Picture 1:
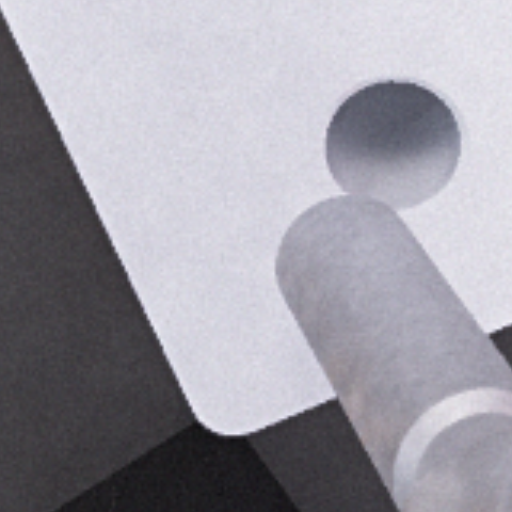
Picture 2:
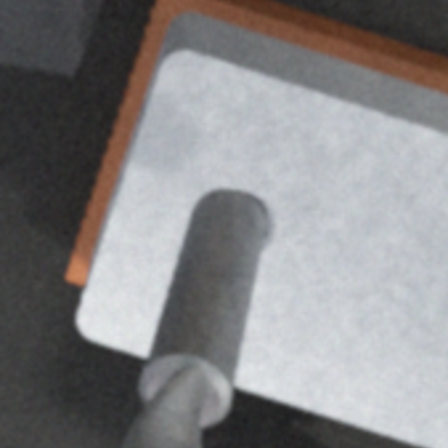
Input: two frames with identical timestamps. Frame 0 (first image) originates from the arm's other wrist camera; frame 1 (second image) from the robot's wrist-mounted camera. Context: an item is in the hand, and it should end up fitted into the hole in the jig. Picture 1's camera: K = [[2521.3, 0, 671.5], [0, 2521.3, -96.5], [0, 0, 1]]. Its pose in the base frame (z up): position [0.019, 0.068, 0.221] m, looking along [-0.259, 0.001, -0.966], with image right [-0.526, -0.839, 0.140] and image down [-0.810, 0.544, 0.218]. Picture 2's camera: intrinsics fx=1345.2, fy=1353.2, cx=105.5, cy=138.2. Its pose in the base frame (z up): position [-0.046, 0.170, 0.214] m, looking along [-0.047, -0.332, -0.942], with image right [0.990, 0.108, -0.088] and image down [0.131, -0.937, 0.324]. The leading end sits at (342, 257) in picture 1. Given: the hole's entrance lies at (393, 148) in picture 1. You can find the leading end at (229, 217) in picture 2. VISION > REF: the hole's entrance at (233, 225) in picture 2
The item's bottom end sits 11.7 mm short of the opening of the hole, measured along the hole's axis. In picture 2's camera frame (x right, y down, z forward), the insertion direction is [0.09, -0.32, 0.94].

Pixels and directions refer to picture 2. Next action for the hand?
Tilt the item's rear end 7° right and 9° closer to the camera, pivoting on its leading end. Move the item 1 mm right and 6 mm farther from the camera. Then guide it straight in.
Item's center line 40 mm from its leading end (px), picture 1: (489, 489)
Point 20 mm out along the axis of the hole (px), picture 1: (403, 238)
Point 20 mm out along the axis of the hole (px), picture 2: (233, 285)
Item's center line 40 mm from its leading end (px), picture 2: (181, 408)
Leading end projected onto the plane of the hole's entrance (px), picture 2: (229, 186)
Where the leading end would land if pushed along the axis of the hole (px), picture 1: (340, 203)
